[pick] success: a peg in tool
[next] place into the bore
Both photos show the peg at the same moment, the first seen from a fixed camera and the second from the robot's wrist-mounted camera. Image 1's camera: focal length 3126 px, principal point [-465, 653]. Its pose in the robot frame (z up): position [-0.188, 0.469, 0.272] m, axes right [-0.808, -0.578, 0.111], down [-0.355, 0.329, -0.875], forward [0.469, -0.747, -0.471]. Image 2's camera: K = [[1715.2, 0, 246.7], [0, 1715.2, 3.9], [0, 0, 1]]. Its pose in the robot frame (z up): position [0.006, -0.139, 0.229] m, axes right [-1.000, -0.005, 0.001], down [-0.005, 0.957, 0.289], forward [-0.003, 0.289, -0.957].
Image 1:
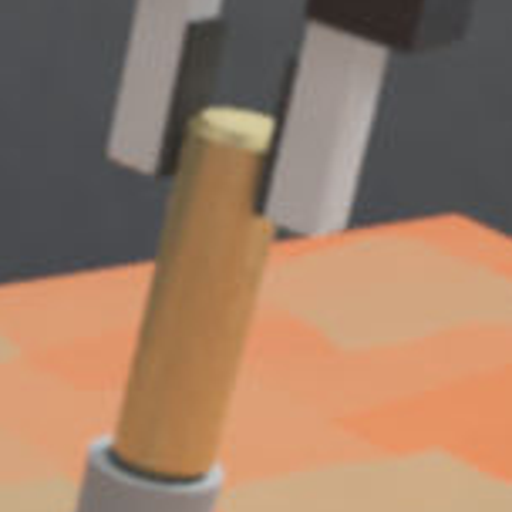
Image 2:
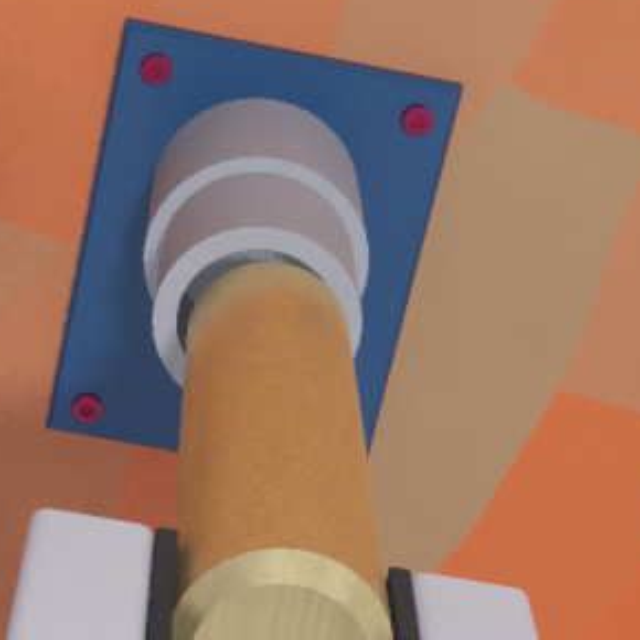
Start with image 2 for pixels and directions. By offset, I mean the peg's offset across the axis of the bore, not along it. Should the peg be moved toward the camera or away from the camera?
toward the camera

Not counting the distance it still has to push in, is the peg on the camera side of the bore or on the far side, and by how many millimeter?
On the far side, 0.7 mm.

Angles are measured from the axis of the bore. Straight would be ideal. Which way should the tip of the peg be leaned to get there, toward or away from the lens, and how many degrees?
Toward the lens, 3°
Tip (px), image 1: [160, 462]
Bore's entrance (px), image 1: [155, 462]
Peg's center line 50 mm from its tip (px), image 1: [224, 205]
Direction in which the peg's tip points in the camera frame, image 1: [-0.14, 0.89, 0.43]
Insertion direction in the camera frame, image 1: [-0.11, 0.88, 0.47]
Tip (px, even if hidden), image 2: [267, 330]
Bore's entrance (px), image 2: [257, 323]
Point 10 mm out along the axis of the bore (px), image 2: [257, 364]
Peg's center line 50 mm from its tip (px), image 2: [276, 562]
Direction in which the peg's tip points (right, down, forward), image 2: [0.00, -0.24, 0.97]
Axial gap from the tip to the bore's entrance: 0.5 mm
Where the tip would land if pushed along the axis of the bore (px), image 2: [267, 328]
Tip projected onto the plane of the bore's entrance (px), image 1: [160, 465]

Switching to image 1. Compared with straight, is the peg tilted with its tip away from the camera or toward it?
It's tilted with its tip toward the camera.

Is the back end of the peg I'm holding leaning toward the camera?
No.

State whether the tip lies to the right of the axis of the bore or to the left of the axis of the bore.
Right
